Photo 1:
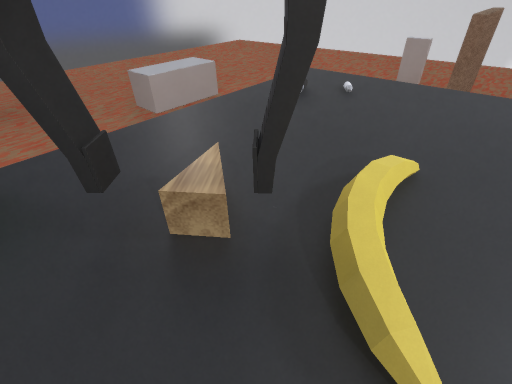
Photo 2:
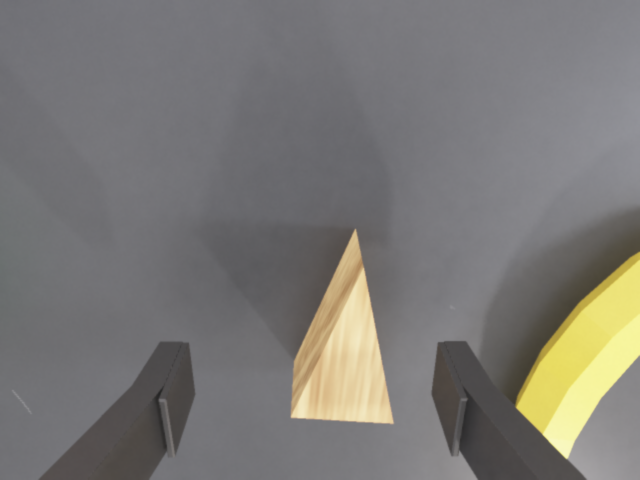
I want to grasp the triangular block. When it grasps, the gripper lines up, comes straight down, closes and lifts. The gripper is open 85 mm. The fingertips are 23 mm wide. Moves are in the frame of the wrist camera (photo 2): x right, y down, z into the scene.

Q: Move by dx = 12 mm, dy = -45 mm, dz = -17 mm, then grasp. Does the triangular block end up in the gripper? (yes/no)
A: yes

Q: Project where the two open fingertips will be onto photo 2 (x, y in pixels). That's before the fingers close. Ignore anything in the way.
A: (215, 241) and (483, 241)

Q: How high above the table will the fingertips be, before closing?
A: 23 mm

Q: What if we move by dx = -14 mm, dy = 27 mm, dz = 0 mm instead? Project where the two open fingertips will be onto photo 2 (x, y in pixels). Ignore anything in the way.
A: (153, 444) and (395, 443)

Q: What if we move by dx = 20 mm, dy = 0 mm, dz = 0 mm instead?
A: (249, 368) and (490, 368)

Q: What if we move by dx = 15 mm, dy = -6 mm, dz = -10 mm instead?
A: (230, 357) and (485, 357)

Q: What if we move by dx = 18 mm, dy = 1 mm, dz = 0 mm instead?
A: (245, 371) and (486, 371)

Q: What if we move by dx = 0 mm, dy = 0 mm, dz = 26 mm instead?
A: (209, 351) and (418, 351)
